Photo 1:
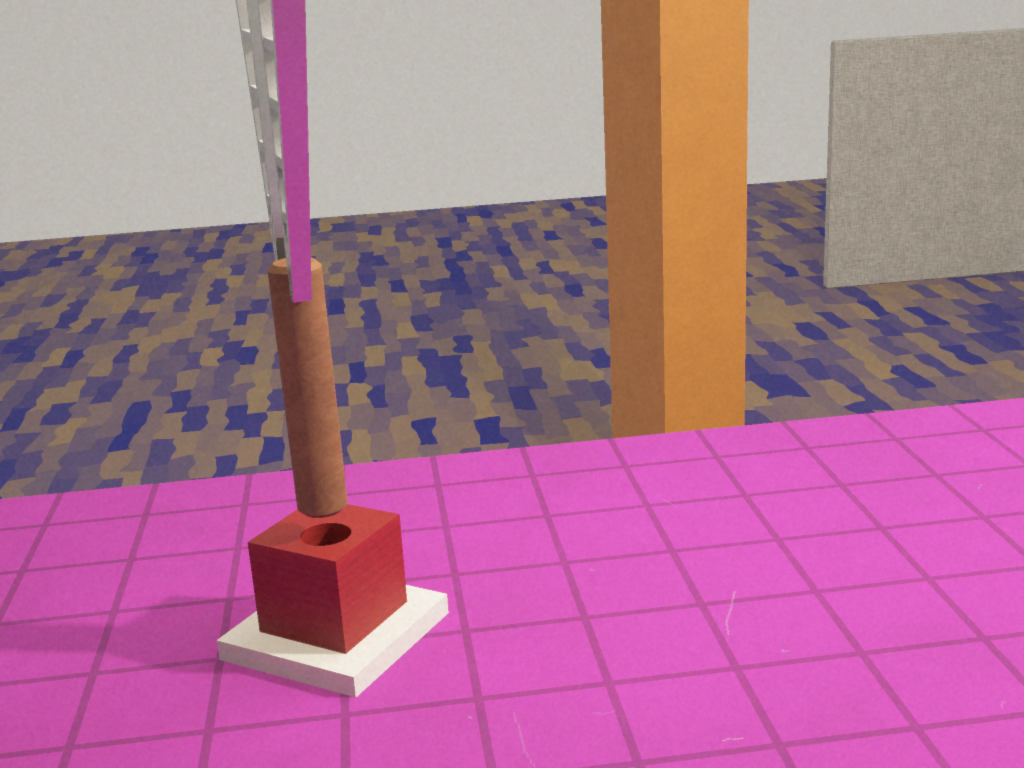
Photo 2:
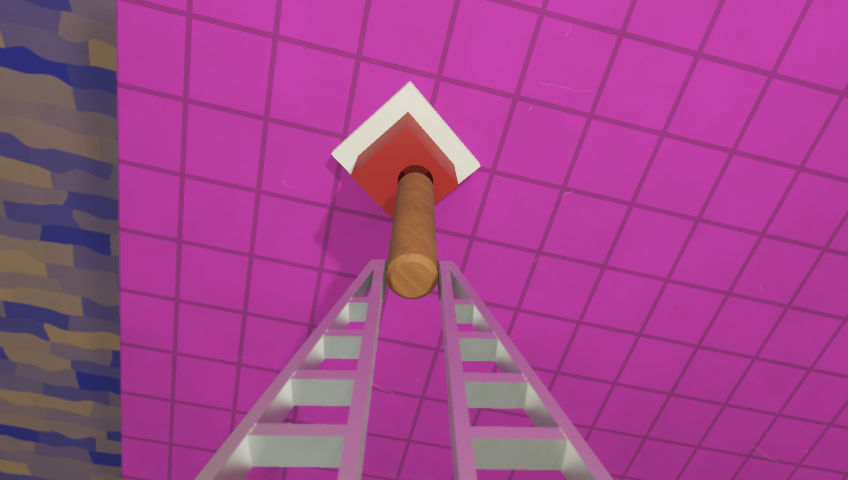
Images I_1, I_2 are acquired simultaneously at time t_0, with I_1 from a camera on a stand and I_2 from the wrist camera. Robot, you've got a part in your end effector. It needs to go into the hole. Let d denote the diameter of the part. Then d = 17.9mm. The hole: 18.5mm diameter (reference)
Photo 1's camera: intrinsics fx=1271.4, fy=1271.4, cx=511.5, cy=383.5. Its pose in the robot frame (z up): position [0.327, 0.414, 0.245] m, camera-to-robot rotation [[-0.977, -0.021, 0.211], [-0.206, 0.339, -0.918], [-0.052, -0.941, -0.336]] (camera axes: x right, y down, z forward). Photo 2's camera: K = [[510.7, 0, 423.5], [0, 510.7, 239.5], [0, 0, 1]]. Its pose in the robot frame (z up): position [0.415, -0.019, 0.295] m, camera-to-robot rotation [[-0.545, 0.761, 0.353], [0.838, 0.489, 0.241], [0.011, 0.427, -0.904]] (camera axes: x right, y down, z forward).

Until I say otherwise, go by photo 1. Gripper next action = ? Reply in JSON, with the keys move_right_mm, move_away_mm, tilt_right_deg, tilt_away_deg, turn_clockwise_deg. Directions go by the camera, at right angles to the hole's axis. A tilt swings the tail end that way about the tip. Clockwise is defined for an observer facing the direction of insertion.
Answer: {"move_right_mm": 0.0, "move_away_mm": 0.1, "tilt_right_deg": 0, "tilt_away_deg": -1, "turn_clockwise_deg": 0}
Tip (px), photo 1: (323, 509)
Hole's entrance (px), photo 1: (325, 534)
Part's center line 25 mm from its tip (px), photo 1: (315, 444)
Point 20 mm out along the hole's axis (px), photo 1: (320, 483)
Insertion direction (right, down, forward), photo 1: [0.05, 0.94, 0.34]
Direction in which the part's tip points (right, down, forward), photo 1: [0.06, 0.94, 0.33]
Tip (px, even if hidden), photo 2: (415, 188)
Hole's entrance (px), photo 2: (415, 182)
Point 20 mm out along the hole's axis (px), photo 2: (415, 195)
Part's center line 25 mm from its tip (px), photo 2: (414, 207)
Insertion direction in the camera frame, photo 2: [-0.01, -0.43, 0.90]
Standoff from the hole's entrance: 10 mm
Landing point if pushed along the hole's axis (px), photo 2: (415, 182)
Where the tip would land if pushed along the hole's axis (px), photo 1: (325, 534)
